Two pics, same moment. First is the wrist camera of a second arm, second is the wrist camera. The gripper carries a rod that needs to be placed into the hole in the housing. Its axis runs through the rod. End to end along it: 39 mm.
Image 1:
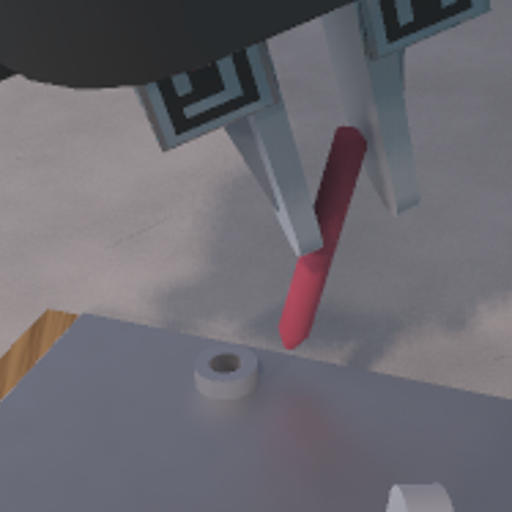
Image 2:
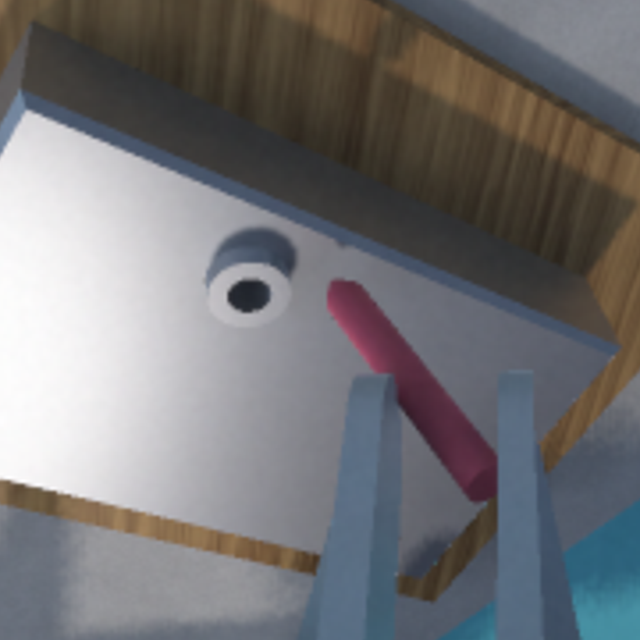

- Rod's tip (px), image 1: [289, 346]
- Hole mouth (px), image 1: [225, 363]
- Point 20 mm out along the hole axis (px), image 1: [217, 258]
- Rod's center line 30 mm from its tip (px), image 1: [337, 185]
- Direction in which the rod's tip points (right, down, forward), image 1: [-0.21, 0.83, 0.52]
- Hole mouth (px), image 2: [249, 295]
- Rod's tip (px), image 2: [335, 284]
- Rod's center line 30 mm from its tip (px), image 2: [447, 431]
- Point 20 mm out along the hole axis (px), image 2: [263, 401]
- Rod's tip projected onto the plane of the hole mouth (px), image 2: [334, 280]
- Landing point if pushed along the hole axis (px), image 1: [289, 351]
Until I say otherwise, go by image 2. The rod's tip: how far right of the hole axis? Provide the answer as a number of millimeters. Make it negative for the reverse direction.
11
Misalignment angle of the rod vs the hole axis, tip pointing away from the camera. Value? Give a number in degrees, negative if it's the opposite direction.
-2
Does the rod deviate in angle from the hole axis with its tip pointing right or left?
Left
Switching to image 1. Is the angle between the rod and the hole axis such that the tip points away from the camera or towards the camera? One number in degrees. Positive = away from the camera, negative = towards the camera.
-2
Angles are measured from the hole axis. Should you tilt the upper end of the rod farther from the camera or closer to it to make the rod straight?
closer
